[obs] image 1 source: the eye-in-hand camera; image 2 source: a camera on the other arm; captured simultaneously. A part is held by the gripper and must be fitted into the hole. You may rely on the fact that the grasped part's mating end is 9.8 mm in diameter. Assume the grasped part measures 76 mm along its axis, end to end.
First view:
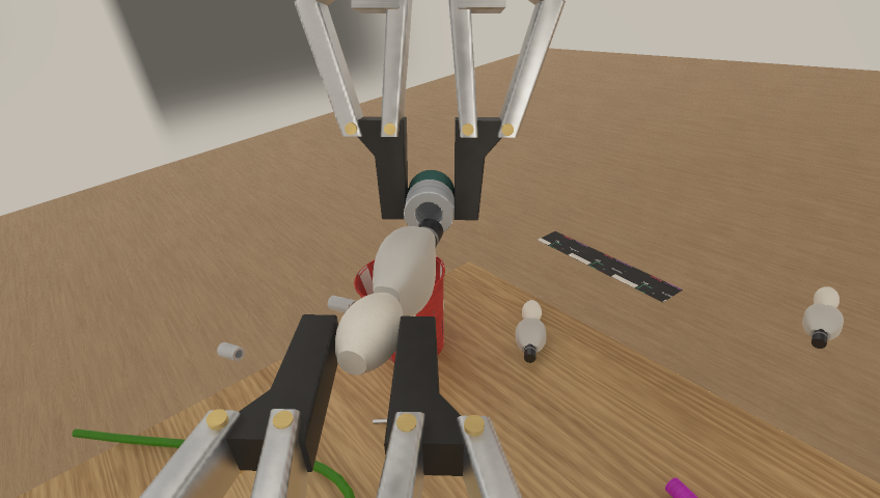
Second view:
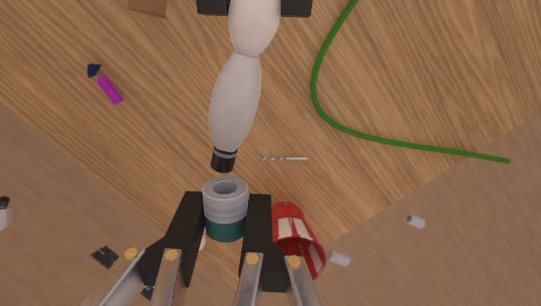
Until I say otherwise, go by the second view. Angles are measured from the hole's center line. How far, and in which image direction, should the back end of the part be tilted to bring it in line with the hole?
13.2° to the left
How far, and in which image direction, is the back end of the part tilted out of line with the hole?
13.2° to the right
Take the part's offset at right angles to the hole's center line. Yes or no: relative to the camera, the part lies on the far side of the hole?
Yes
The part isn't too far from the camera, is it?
Yes, it is.
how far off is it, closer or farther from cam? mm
farther, 1.7 mm
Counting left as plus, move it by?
-1.1 mm
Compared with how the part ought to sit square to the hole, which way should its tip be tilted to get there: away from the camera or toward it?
Toward it
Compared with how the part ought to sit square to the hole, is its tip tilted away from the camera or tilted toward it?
Away from the camera
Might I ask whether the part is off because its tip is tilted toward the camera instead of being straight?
No
